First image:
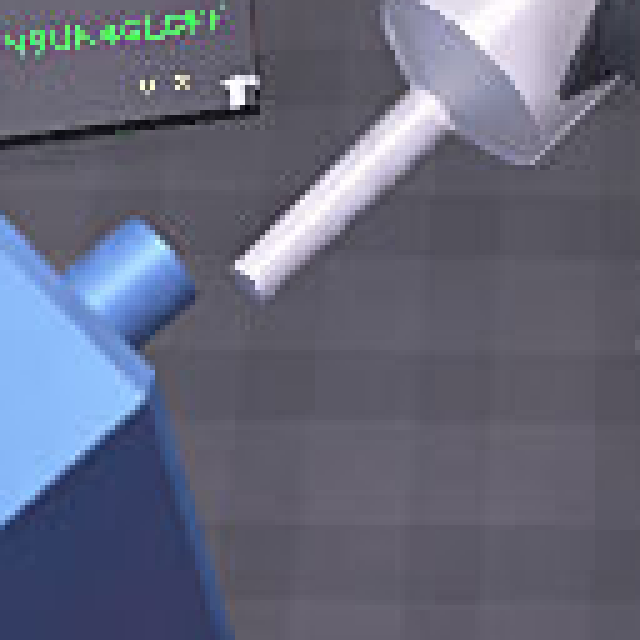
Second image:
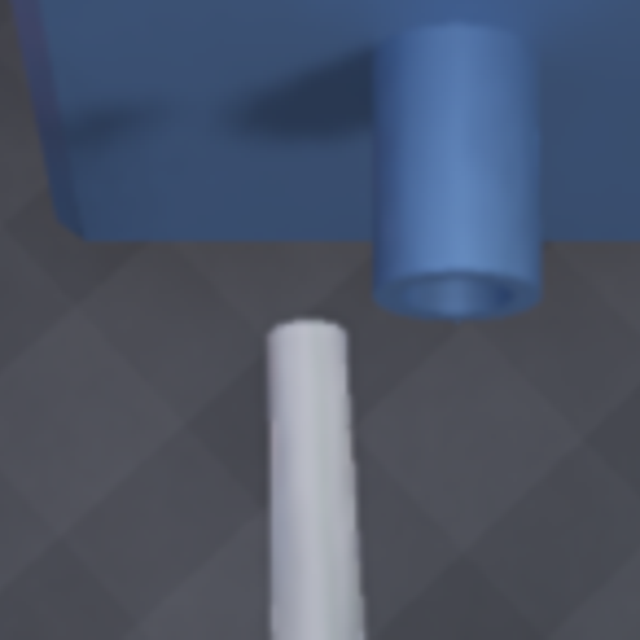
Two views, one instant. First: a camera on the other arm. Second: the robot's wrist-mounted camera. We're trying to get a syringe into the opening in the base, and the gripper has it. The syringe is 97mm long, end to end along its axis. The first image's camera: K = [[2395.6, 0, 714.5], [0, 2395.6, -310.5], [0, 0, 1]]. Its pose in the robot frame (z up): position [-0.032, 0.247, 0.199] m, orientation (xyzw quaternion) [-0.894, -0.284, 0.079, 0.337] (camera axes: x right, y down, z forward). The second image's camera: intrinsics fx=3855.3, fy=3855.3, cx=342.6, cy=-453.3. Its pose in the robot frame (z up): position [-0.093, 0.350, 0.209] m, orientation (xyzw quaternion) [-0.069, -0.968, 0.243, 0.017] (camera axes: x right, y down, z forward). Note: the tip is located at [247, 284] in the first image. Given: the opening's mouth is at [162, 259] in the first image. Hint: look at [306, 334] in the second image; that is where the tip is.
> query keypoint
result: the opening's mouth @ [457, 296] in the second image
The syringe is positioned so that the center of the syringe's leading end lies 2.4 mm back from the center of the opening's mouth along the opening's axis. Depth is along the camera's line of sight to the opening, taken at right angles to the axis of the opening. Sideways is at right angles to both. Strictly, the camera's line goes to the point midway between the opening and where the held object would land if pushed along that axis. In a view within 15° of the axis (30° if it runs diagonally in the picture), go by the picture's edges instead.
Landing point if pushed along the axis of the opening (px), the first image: [221, 307]
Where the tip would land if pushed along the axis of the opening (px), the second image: [306, 282]
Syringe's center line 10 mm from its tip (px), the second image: [314, 553]

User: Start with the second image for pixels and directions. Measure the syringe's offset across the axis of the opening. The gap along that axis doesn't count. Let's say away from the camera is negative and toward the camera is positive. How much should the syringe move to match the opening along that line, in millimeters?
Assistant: -2.1 mm

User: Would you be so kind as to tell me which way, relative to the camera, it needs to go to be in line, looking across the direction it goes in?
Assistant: Away from the camera

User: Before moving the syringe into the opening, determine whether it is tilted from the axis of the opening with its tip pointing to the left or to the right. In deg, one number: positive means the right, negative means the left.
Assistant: -2

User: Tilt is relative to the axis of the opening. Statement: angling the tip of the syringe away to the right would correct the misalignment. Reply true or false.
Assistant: true
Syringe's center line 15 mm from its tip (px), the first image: [394, 144]
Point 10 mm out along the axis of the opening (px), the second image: [460, 512]

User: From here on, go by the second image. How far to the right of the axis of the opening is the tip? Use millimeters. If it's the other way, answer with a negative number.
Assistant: -6.9

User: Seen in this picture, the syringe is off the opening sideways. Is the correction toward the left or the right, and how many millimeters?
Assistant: Toward the right, 6.9 mm

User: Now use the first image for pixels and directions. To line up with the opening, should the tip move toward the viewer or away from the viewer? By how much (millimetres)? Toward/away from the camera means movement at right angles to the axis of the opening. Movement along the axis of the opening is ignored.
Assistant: Away, 4.8 mm
